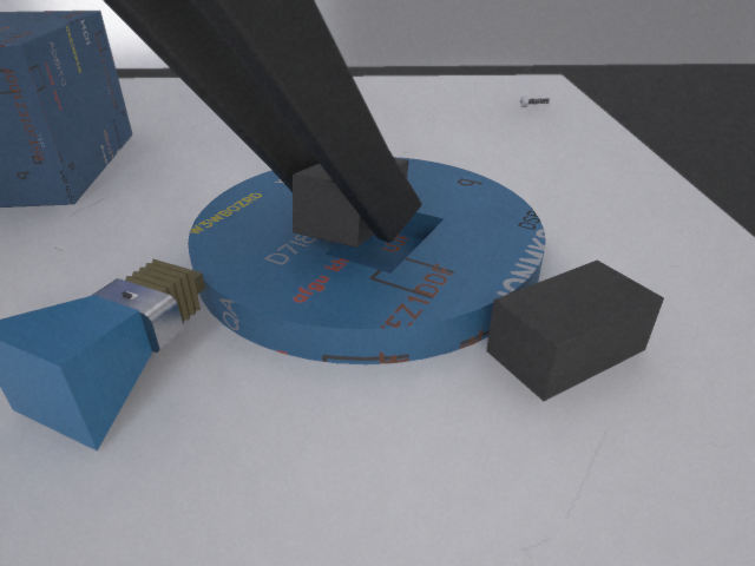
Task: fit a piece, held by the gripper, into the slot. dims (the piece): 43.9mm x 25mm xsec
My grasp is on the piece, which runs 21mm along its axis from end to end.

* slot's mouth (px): (387, 235)
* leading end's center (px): (352, 222)
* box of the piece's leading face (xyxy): [292, 201, 404, 248]
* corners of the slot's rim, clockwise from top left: (324, 253), (385, 204), (444, 218), (390, 273)
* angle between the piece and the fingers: 40°
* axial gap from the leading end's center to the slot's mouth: 6 mm
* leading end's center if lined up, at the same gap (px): (387, 220)
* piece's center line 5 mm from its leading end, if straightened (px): (351, 210)
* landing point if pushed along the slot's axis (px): (352, 237)
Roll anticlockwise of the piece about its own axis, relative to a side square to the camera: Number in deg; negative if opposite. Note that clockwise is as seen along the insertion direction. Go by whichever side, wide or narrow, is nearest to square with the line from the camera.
-25
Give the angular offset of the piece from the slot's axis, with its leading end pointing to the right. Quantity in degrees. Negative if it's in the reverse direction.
-4
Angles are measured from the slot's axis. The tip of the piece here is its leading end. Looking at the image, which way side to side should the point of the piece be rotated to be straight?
Right
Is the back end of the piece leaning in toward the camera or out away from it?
away
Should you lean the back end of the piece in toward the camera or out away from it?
toward
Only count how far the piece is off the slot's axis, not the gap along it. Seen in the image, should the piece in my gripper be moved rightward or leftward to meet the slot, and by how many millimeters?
Rightward, 13 mm
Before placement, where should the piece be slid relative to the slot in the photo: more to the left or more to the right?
It should be slid more to the right.
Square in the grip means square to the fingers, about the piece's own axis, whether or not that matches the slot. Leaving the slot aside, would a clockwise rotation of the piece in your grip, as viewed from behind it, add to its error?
No
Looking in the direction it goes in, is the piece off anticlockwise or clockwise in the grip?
anticlockwise
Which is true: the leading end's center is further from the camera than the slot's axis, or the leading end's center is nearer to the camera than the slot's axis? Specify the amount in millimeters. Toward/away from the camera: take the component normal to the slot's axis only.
1 mm nearer
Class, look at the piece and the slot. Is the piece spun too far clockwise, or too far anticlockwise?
anticlockwise
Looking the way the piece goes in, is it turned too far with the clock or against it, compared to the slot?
Against it
